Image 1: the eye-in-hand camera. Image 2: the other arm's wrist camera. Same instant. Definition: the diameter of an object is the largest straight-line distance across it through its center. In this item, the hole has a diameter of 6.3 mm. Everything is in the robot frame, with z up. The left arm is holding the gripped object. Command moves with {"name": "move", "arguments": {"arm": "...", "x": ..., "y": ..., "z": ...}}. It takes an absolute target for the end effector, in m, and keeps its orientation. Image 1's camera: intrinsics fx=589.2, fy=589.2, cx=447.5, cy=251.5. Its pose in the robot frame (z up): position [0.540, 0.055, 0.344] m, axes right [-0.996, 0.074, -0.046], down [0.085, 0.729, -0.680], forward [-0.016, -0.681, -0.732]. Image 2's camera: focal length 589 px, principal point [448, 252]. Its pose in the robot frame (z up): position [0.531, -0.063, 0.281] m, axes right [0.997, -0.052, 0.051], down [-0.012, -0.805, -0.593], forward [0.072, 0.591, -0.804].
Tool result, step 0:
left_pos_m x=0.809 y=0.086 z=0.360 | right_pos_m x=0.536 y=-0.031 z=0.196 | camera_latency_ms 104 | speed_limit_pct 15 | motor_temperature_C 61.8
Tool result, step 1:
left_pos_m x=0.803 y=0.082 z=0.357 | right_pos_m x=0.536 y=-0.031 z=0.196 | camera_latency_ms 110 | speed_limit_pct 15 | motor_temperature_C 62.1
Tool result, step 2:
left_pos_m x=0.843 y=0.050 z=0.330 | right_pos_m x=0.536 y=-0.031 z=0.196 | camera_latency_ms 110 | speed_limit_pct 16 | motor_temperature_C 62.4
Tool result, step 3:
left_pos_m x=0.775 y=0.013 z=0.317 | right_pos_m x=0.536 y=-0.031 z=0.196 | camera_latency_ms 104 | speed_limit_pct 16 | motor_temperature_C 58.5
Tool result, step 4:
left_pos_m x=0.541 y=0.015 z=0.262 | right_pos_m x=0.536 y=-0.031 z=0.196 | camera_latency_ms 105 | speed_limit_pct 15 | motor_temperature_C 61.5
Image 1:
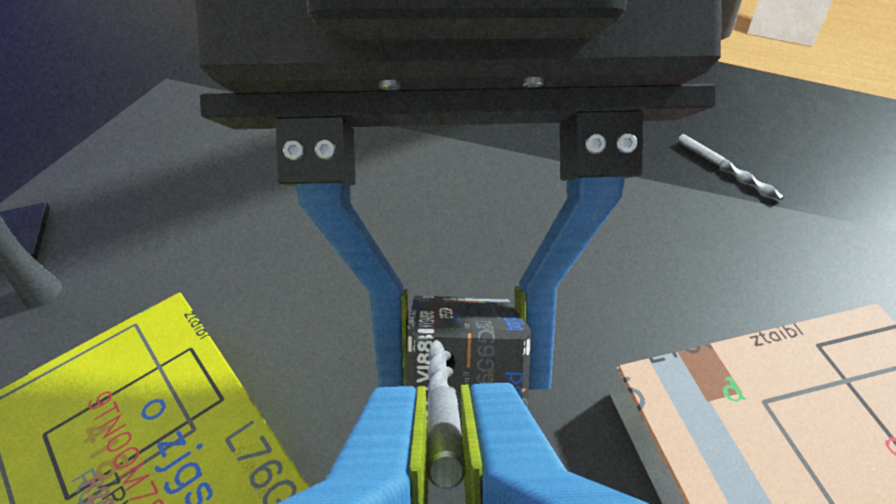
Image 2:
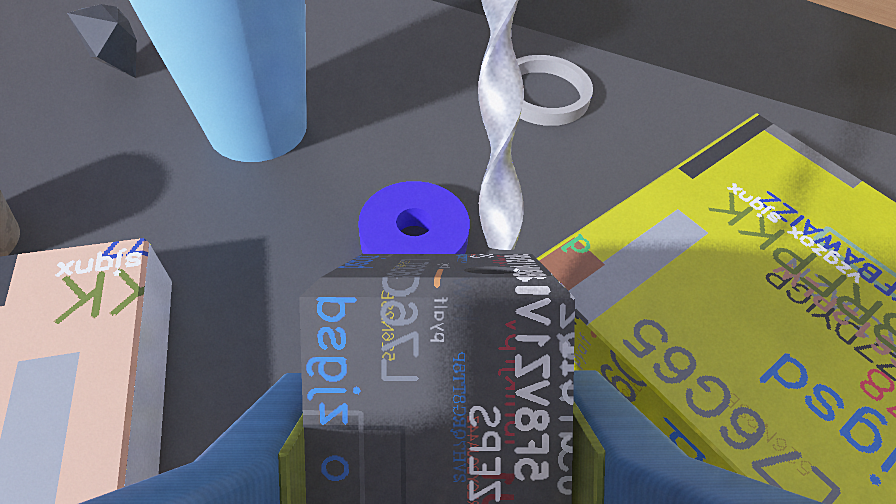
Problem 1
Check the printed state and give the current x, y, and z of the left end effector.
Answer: x=0.541 y=0.015 z=0.262
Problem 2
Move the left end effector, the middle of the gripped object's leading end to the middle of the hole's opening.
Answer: {"name": "move", "arguments": {"arm": "left", "x": 0.541, "y": 0.015, "z": 0.257}}
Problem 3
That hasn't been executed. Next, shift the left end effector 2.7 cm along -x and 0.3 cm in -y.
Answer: {"name": "move", "arguments": {"arm": "left", "x": 0.514, "y": 0.012, "z": 0.262}}
